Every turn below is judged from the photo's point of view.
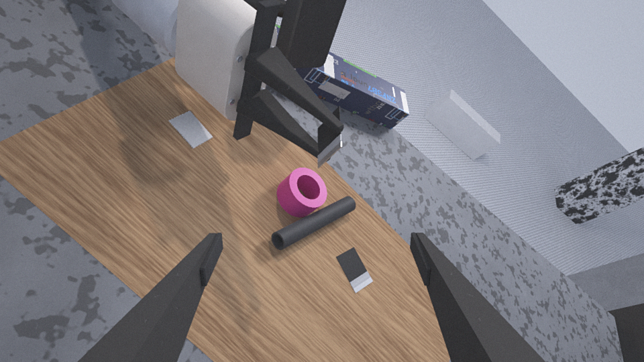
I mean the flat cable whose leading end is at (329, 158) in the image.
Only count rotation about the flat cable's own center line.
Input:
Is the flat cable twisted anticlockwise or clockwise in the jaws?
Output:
clockwise
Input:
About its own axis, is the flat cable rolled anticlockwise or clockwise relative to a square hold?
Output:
clockwise
